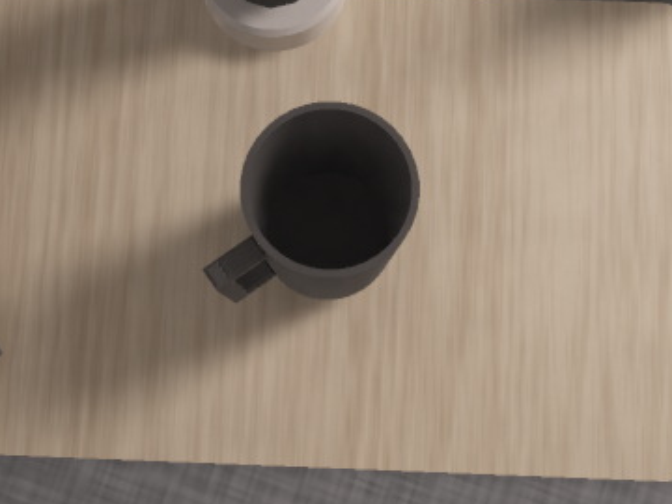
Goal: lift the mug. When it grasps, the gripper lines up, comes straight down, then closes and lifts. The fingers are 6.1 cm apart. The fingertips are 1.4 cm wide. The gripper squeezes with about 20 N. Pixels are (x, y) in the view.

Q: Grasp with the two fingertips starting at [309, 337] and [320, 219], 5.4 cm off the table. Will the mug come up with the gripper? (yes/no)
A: yes
